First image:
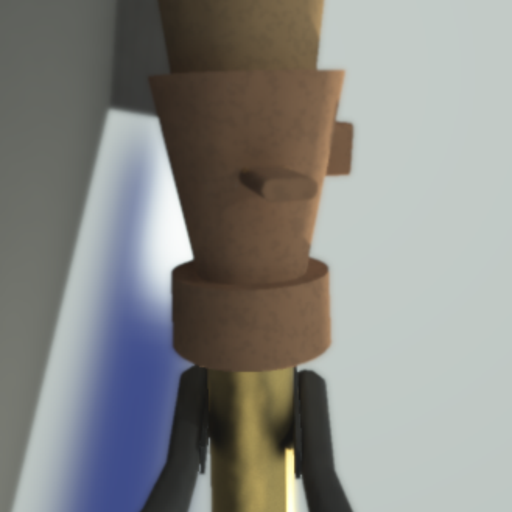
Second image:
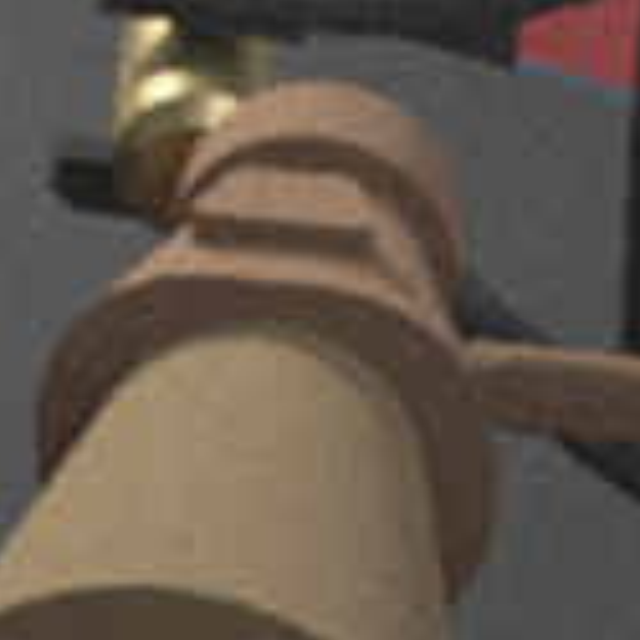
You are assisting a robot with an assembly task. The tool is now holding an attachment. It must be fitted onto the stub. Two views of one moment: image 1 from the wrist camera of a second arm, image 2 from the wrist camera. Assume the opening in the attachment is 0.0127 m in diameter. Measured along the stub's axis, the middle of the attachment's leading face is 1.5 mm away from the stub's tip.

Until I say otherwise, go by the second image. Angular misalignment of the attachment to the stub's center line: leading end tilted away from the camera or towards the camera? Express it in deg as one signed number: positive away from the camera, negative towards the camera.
1
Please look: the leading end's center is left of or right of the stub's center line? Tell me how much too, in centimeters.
0.9 cm right
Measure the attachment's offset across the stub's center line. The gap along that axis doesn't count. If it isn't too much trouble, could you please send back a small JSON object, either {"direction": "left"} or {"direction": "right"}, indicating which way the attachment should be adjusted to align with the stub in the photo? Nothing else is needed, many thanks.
{"direction": "left"}
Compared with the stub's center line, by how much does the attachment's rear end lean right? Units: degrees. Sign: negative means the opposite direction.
-8
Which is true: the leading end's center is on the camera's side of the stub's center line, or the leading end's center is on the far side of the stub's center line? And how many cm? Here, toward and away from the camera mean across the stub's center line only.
0.2 cm to the far side
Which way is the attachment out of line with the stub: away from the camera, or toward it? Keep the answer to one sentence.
It is out of line away from the camera.
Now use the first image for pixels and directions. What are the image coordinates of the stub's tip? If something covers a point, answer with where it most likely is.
(249, 320)
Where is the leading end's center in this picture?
(251, 342)
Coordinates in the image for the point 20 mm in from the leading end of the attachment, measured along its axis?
(246, 182)
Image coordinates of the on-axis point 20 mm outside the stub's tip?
(247, 179)
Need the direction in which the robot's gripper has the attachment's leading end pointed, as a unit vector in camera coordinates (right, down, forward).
[0.03, 1.00, -0.03]
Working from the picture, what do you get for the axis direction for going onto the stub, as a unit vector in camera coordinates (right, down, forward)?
[0.02, 0.99, 0.12]
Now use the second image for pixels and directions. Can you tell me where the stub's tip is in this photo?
(193, 178)
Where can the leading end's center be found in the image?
(323, 210)
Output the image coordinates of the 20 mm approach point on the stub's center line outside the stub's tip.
(189, 317)
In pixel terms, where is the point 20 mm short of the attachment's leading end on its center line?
(289, 349)
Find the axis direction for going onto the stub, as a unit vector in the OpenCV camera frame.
[0.06, -0.27, 0.96]
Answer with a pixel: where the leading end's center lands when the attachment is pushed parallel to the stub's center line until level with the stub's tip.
(322, 201)
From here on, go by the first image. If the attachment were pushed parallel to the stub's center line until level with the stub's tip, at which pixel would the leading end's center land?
(252, 354)
